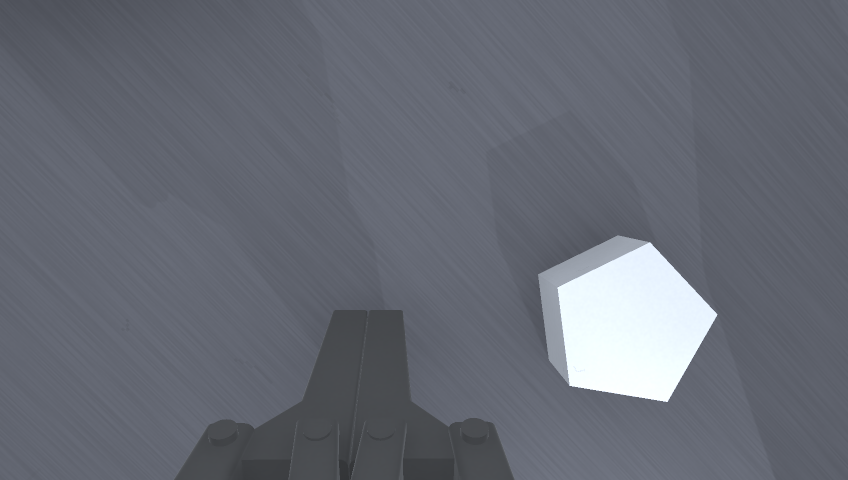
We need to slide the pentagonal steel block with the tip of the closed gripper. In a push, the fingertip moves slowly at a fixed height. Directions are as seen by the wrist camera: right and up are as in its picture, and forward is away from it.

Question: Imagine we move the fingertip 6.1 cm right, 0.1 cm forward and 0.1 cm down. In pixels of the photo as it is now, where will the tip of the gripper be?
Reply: (624, 351)

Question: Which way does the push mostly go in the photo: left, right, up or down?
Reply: right

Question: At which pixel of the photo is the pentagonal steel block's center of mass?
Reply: (616, 317)

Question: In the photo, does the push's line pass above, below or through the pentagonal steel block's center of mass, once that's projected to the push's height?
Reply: Below it

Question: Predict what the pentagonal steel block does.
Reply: It slides, and turns counterclockwise by about 30° (seen from above).
